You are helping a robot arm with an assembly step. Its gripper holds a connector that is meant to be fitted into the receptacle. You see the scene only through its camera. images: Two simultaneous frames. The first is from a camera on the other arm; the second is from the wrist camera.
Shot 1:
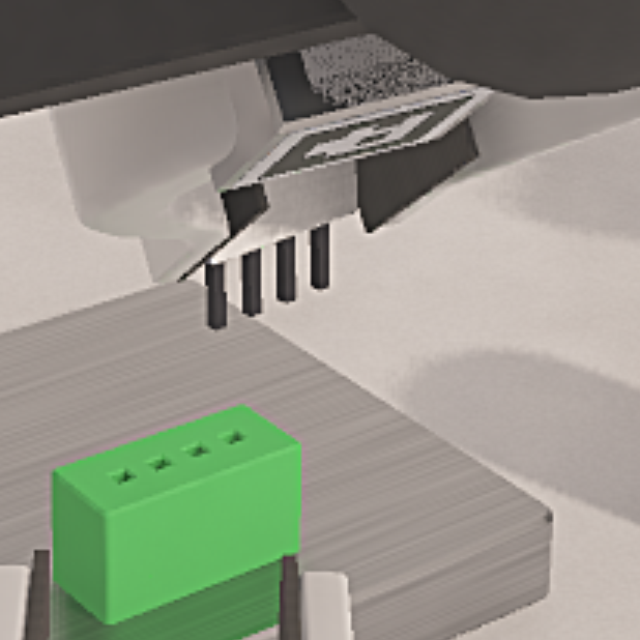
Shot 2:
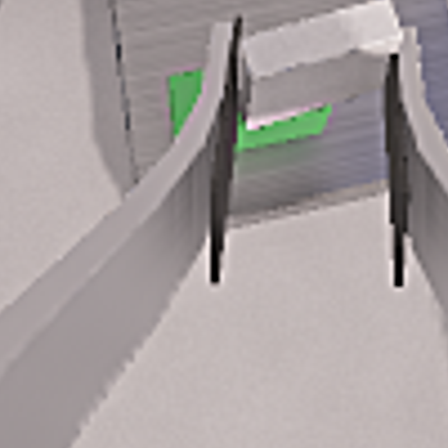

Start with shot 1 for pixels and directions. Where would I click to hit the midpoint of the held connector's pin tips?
[269, 306]

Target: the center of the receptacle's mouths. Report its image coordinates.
[177, 455]

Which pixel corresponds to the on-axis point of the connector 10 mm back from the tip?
[267, 221]

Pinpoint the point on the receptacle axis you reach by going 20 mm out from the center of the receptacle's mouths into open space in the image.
[177, 298]

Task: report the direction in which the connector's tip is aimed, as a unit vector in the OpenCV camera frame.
[0.02, 0.96, 0.29]

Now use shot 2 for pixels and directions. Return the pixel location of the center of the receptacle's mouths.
[249, 93]

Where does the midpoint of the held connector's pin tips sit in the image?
[303, 109]

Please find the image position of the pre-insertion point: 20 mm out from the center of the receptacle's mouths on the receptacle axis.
[256, 59]

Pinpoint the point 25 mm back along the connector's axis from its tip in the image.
[319, 50]

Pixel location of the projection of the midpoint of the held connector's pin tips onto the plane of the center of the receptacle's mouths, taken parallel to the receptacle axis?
[292, 142]

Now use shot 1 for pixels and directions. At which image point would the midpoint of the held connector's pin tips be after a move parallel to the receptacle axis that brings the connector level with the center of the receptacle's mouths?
[267, 476]

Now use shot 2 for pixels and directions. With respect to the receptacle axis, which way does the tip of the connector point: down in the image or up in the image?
down

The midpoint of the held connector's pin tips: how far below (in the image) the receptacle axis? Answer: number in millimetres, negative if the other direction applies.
8

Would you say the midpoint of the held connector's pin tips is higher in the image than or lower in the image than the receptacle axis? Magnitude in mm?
lower, 8 mm

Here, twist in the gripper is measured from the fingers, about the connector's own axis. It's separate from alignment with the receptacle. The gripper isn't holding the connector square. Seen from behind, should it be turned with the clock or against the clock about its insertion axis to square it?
It should be turned with the clock.

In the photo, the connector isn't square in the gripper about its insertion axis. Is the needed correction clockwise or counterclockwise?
Clockwise

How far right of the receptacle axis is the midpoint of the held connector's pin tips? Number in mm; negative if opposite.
8

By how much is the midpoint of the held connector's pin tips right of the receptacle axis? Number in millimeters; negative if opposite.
8
